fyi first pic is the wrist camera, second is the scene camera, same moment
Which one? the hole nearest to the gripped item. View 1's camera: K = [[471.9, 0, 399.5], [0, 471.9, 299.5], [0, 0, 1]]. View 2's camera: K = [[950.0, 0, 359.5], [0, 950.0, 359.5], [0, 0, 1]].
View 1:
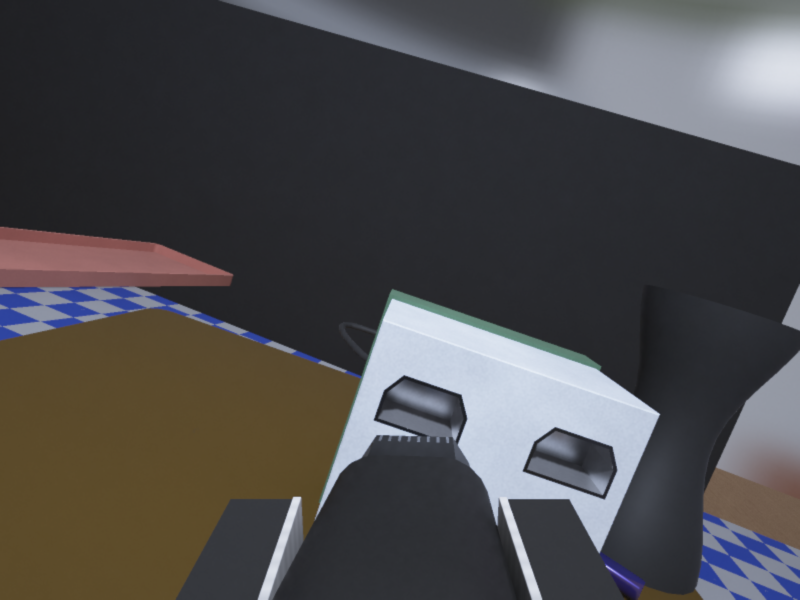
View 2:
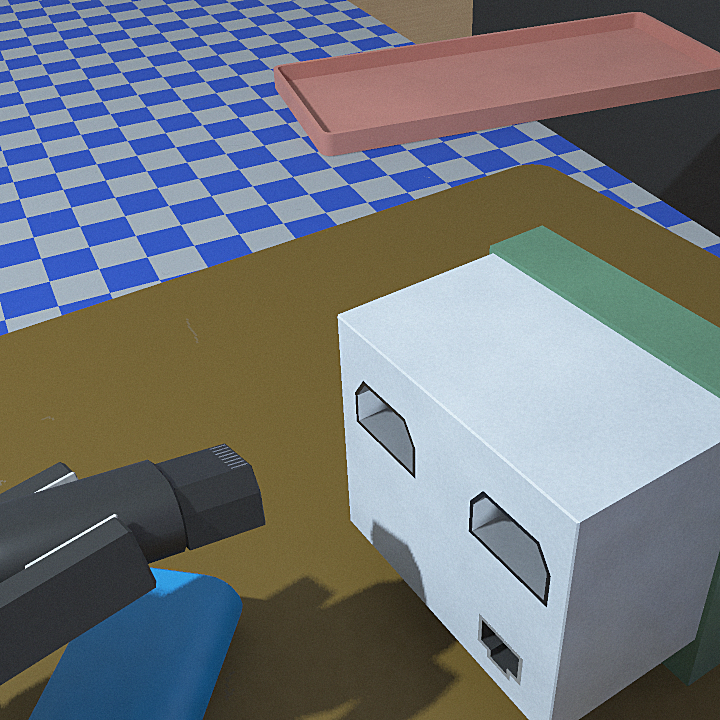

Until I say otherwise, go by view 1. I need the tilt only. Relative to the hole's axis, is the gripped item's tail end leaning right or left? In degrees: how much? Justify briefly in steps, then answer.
Tip at (414, 466)
30 mm back along its center line: (404, 549)
If it were straight, that would be at (412, 574)
The difference has a component of 8.3 px left
At about 7.59 px/mm, that's 8.3 / 7.59 = 1.1 mm
Its tail end leans asin(1.1 / 30) = 2° that way, so its tip points right
Answer: Left, 2°

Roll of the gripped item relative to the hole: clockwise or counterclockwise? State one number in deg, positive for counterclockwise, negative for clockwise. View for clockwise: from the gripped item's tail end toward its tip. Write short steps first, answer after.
Across its tip, its midline runs from (360, 464) to (469, 468)
Matched to the hole, that would run from (363, 447) to (465, 486)
So it's rolled about 19° counterclockwise
Answer: +19

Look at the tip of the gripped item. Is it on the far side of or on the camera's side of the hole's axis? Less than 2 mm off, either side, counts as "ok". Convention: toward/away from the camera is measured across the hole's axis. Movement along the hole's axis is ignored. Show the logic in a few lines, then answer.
View 1: tip at (414, 466), hole at (423, 409)
View 2: tip at (242, 480), hole at (384, 424)
Let g be the gap along the axis, d the offset away from view 1's camera, and s the offset to the right in view 1
s ≈ -2.3 mm
In view 1 it looks 10.7 mm out along the axis: 0.34 g + 0.94 d + 0.02 s = 10.7
In view 2 it looks 31.8 mm out along the axis: 0.91 g + 0.18 d - 0.37 s = 31.8
Solving: g = 34.2 mm, d = -0.9 mm
Answer: ok

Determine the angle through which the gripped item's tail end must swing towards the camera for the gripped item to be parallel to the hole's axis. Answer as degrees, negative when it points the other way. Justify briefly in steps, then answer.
If it were straight, the gripped item would be seen about 26° from end-on
It's seen about 20° from end-on
Its tail end leans 26 - 20 = 6° towards the camera, so its tip points away from the camera
Answer: -6
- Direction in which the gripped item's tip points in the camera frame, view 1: [0.07, -0.01, 1.00]
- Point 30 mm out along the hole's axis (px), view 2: (265, 479)
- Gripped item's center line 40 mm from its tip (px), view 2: (49, 541)
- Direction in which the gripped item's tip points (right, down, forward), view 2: [0.87, -0.24, 0.42]
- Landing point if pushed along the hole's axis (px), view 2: (377, 418)
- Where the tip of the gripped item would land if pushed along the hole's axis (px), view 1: (415, 406)
